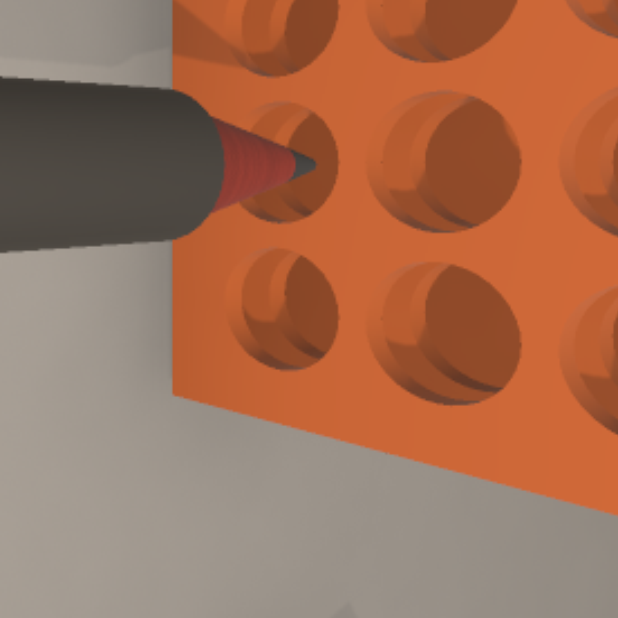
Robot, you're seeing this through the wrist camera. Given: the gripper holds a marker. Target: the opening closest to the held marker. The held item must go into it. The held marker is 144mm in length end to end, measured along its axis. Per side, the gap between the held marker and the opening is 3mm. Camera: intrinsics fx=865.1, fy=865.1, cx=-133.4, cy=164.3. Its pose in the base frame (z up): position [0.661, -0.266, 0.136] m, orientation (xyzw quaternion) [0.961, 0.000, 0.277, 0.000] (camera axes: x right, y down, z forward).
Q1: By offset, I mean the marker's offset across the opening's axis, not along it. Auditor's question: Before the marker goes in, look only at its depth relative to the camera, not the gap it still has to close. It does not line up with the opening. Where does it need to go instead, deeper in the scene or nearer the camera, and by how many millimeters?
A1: Deeper in the scene, 3.4 mm
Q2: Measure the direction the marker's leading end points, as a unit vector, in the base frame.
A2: [1.00, 0.00, 0.00]
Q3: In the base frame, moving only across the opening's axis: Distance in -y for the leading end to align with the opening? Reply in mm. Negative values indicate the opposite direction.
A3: -0.5
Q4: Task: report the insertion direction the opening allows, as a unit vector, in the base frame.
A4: [1.00, 0.00, 0.00]
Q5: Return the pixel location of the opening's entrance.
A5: (438, 162)
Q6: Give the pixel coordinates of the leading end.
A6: (310, 164)
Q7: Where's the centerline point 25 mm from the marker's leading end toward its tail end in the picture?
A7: (198, 164)
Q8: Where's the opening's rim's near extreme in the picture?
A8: (521, 162)
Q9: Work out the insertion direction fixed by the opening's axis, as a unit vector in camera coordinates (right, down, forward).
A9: [0.85, 0.00, 0.53]
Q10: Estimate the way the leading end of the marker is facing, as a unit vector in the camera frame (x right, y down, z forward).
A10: [0.85, 0.00, 0.53]
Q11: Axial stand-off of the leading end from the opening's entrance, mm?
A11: 44.7 mm
